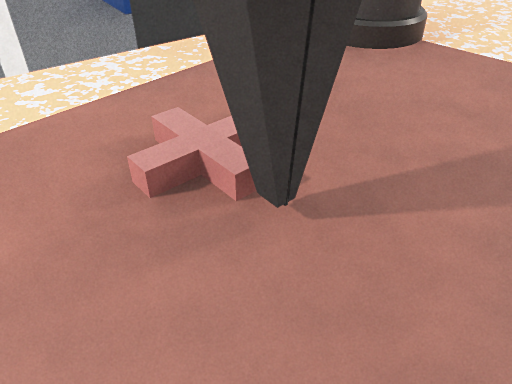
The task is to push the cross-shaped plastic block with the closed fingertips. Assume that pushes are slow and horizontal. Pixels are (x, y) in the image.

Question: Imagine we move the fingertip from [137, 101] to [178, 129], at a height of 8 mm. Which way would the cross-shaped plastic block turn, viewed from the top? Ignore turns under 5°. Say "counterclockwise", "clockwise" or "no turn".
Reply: no turn
